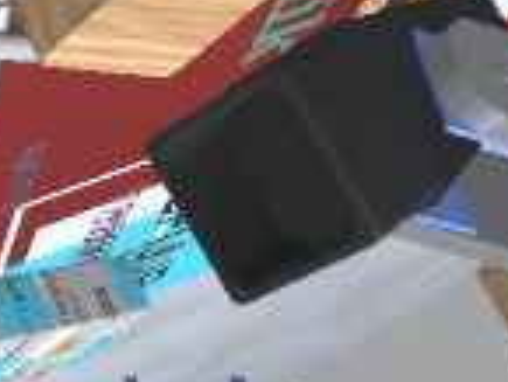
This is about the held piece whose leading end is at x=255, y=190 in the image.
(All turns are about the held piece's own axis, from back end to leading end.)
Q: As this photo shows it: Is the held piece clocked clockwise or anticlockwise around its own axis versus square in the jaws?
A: Clockwise
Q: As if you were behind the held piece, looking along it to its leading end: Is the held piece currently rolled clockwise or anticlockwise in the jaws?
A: Anticlockwise
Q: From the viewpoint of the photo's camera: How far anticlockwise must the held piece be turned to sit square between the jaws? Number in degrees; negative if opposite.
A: +9
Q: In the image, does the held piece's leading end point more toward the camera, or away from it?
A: Toward
